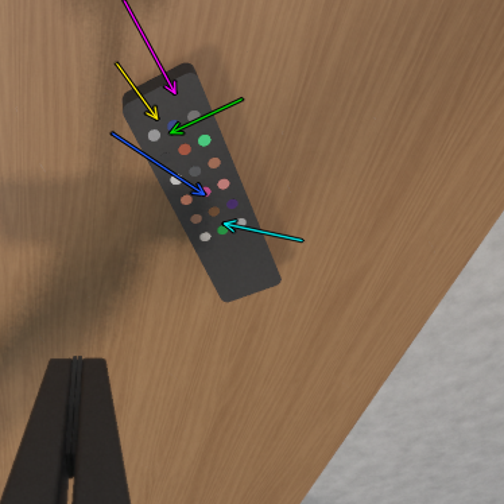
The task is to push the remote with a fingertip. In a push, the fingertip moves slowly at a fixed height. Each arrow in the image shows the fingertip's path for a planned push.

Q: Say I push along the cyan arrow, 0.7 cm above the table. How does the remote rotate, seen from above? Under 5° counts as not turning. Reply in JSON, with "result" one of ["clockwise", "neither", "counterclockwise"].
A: {"result": "clockwise"}
